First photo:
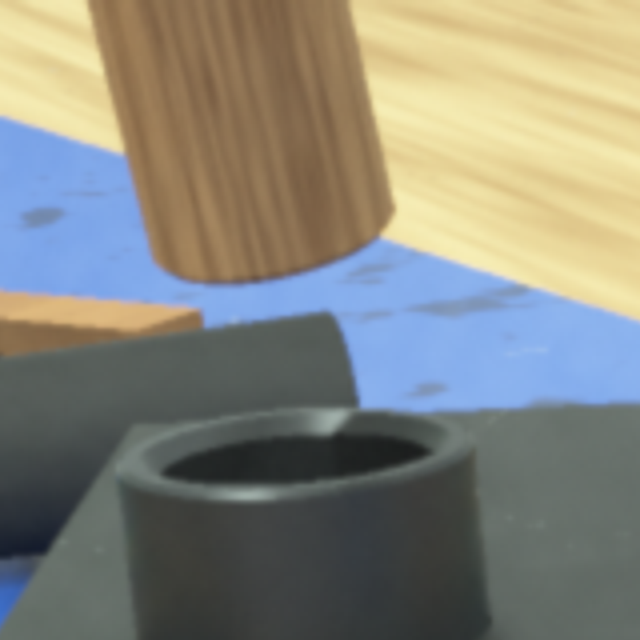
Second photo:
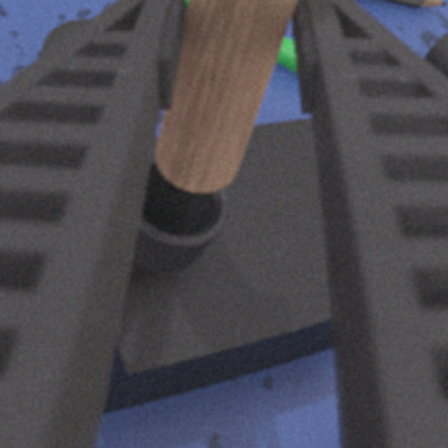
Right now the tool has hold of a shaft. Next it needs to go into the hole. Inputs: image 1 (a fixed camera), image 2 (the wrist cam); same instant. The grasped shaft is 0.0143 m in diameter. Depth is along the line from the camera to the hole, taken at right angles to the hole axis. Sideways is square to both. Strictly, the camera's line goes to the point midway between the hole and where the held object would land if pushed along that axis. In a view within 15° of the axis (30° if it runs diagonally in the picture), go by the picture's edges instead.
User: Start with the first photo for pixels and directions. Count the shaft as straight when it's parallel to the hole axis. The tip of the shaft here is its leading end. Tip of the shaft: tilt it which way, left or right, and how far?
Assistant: 7° to the left

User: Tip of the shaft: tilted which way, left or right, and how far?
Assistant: 7° to the right

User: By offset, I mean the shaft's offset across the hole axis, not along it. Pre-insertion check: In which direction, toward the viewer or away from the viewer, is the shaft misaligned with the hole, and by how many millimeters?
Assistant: Toward the viewer, 0.8 mm

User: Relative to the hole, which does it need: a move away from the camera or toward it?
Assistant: away

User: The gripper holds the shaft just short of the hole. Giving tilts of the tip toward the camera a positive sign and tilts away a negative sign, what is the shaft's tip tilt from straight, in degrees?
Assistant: -8°

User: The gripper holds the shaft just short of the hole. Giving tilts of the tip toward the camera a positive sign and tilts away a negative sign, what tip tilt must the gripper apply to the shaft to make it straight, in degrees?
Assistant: +8°
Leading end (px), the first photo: [276, 242]
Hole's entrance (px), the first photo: [295, 447]
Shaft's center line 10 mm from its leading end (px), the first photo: [235, 73]
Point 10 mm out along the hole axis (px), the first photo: [276, 277]
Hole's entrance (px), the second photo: [176, 194]
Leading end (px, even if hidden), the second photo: [196, 160]
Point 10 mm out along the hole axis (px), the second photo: [195, 165]
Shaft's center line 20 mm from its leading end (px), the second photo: [219, 81]
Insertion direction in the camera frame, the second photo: [-0.30, 0.63, 0.71]
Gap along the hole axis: 12.2 mm
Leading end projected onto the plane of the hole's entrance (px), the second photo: [173, 196]
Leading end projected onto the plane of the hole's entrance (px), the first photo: [298, 450]

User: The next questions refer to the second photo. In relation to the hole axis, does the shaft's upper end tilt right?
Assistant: No

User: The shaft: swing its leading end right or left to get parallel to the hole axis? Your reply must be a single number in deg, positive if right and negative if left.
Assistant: -10
